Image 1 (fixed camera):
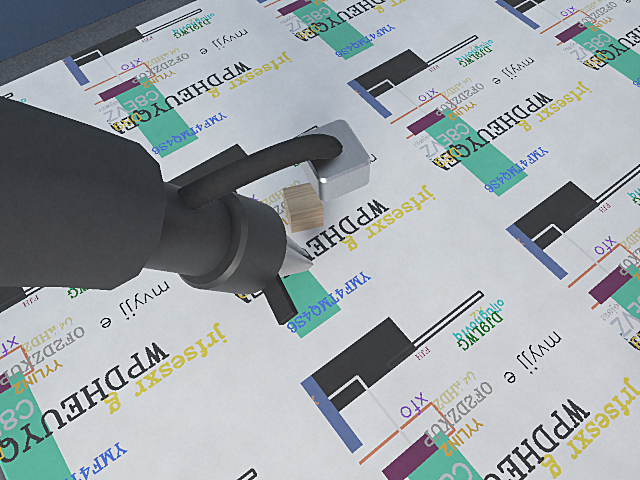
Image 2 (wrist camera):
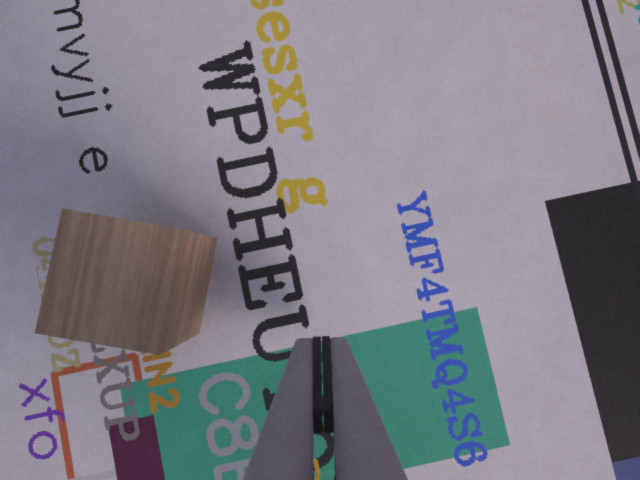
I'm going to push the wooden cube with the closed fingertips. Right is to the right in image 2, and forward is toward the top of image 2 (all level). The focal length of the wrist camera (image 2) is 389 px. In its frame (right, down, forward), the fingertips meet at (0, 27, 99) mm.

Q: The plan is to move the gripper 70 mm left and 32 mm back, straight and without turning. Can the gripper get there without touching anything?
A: Yes.

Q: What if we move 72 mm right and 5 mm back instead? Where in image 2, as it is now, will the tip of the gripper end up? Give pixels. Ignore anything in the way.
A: (608, 366)
